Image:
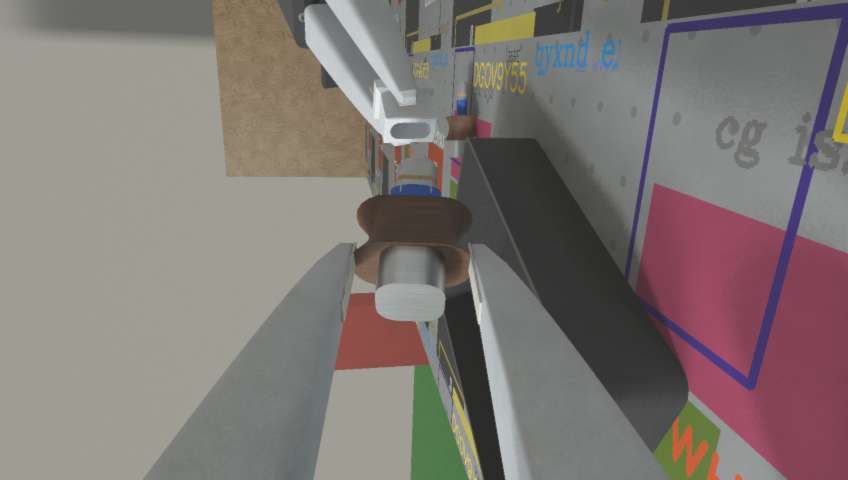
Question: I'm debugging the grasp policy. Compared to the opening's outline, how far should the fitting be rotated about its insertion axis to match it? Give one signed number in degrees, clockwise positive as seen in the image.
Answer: 6°
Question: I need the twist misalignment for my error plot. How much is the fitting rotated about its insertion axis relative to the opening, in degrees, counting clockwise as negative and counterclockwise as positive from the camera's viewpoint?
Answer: 6°
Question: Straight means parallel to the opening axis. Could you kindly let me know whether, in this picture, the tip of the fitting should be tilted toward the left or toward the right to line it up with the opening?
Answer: The tip should be tilted toward the left.
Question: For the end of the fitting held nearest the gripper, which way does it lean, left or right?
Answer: left
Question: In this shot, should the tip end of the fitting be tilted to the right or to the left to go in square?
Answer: It should be tilted to the left.
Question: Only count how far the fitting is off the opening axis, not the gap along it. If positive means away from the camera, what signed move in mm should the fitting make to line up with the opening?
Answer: -2.6 mm
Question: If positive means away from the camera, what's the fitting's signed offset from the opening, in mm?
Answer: +2.6 mm
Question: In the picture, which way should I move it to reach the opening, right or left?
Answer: right
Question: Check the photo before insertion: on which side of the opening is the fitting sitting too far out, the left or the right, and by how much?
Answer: The left, 0.6 mm
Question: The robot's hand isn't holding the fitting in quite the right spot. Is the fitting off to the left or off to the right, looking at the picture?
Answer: It's off to the left.
